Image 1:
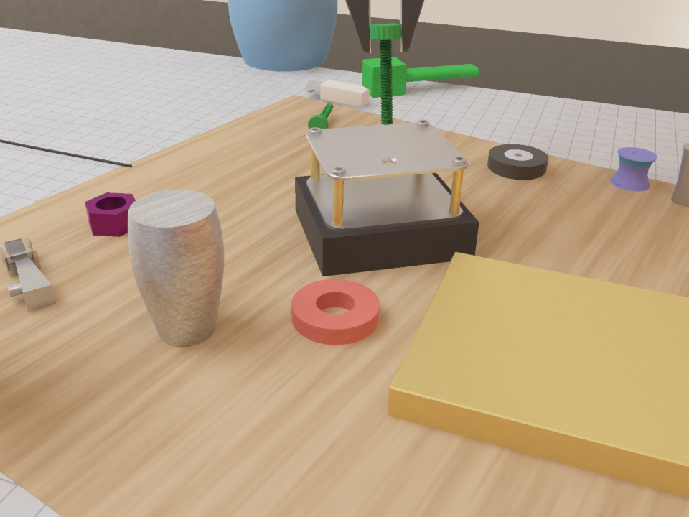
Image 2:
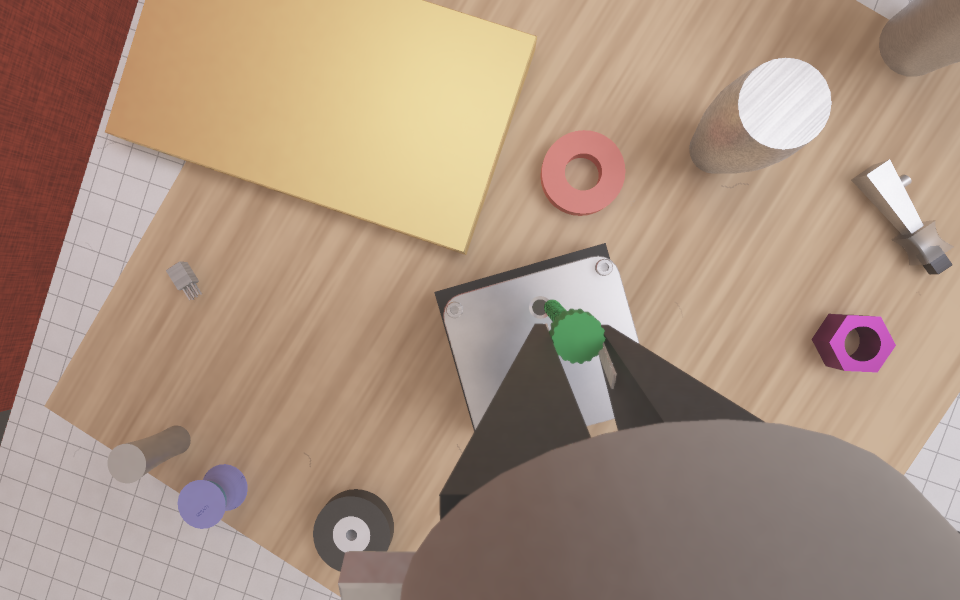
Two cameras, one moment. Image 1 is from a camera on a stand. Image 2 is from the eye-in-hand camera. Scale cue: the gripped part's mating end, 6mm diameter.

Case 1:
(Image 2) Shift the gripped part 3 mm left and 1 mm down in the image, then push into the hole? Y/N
No. Swing the gripped part's rear end 3.4 deg left and 8.4 deg up in the image, pivoting on its tip. Then make that move, and guide it straight in.
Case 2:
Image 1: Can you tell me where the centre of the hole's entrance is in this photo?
(390, 161)
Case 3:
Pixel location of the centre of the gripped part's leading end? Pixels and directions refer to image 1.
(387, 123)
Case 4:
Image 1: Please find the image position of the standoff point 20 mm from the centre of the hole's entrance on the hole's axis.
(392, 122)
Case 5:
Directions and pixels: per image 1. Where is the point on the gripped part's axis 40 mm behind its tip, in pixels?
(385, 35)
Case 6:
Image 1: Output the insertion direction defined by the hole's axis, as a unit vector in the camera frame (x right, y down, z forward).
[-0.02, 0.86, 0.51]
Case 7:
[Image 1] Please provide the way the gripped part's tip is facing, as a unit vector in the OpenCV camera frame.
[0.04, 0.92, 0.38]
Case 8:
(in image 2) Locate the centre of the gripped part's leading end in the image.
(551, 307)
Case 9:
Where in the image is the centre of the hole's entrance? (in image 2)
(540, 307)
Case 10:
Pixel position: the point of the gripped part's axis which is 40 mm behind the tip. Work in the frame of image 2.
(574, 334)
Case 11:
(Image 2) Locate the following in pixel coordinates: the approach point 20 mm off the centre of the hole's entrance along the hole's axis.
(544, 309)
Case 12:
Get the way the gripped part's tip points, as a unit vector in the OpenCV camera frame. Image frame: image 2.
[-0.01, -0.17, 0.99]
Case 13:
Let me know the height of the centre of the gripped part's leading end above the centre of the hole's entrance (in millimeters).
20 mm
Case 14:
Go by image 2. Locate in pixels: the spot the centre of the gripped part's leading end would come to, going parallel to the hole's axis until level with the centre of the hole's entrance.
(546, 305)
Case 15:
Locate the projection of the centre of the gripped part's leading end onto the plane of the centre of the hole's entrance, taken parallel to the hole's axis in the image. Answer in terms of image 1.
(385, 161)
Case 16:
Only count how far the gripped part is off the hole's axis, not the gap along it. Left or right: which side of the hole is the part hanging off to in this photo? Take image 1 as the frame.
left
